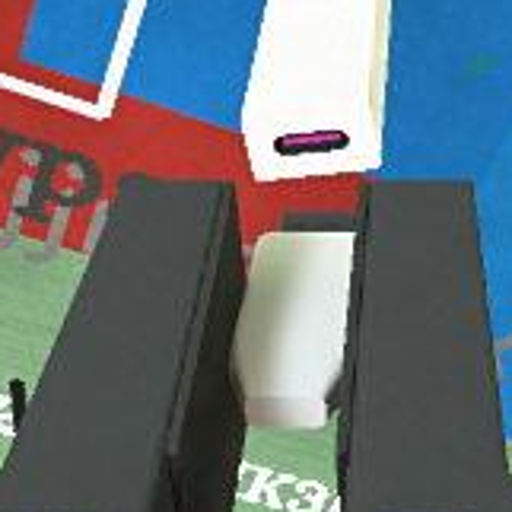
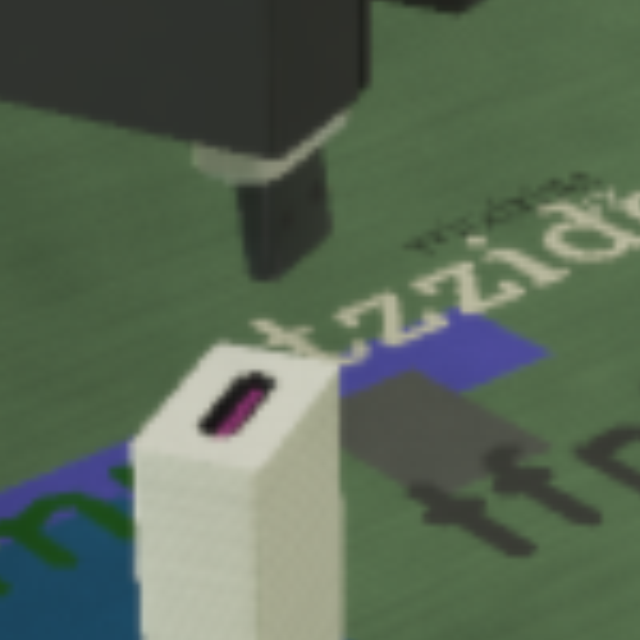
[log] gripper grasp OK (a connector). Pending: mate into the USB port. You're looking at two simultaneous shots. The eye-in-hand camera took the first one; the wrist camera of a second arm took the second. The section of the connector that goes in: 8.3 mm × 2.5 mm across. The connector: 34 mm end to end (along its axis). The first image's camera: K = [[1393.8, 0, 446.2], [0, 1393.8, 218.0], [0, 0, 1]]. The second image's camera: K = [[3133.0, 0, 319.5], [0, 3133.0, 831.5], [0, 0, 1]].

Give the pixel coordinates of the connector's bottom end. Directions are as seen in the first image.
(318, 220)

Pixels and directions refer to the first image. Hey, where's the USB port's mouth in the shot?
(311, 142)

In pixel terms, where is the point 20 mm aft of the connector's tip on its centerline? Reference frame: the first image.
(301, 322)

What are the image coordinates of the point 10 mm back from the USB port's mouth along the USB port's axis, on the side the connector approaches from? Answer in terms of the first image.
(303, 193)

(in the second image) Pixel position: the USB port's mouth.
(237, 404)

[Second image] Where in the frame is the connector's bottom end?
(291, 255)

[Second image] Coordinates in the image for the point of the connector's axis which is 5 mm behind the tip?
(280, 178)

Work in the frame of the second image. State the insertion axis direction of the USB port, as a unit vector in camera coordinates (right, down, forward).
[0.01, 0.80, 0.60]

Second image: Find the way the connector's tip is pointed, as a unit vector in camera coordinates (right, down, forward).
[0.12, 0.83, 0.55]

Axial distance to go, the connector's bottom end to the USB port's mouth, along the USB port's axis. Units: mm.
10.3 mm

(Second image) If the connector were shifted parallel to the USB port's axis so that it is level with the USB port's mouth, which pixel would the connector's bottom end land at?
(294, 406)

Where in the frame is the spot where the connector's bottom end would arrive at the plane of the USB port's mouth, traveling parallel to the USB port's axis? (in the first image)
(325, 166)

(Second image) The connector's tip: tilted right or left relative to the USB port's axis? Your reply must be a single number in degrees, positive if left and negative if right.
-6

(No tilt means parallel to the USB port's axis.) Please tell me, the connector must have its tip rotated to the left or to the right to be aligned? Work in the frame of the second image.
To the left.

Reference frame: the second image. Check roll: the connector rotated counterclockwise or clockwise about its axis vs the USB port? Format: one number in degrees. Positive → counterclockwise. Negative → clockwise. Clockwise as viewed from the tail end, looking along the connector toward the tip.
-7

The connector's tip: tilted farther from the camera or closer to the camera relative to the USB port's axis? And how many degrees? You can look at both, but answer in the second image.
3 degrees closer

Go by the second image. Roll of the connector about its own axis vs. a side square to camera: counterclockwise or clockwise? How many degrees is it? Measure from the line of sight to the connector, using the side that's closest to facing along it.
32 degrees clockwise

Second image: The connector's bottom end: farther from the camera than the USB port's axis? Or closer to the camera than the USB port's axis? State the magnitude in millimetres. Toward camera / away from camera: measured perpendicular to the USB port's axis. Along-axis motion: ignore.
0.4 mm closer

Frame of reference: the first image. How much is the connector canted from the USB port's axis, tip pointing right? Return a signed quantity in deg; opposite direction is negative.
1

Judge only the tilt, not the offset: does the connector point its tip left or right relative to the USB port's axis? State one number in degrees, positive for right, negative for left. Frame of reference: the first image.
1
